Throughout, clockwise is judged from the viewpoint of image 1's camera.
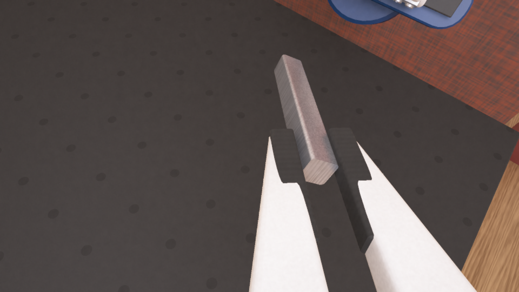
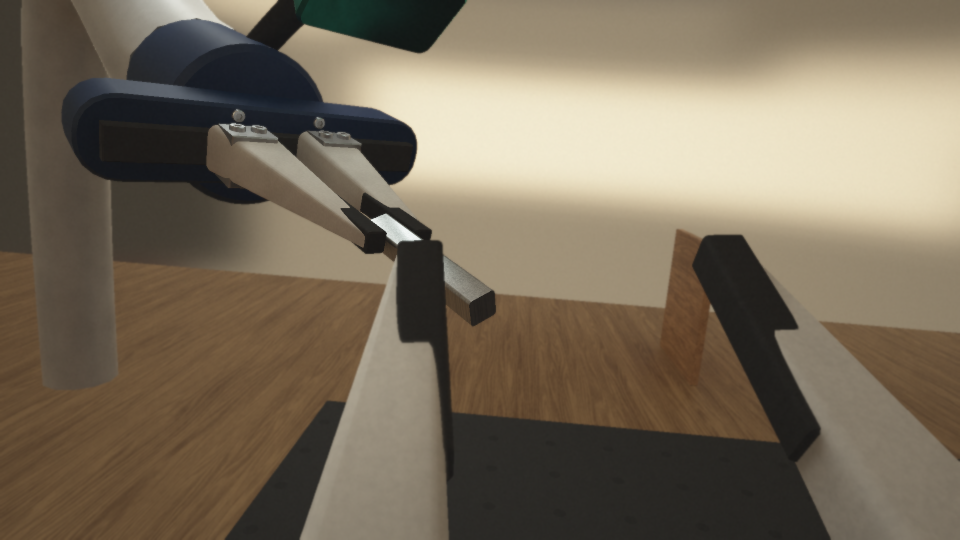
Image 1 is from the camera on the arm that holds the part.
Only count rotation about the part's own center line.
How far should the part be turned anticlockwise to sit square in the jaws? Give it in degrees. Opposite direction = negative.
22

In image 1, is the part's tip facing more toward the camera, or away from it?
away
